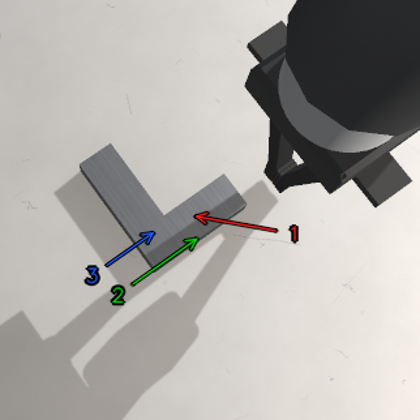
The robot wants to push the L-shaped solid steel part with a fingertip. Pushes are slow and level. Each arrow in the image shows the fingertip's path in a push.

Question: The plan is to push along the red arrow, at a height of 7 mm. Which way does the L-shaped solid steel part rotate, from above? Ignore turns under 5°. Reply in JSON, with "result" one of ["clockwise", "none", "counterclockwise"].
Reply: {"result": "counterclockwise"}
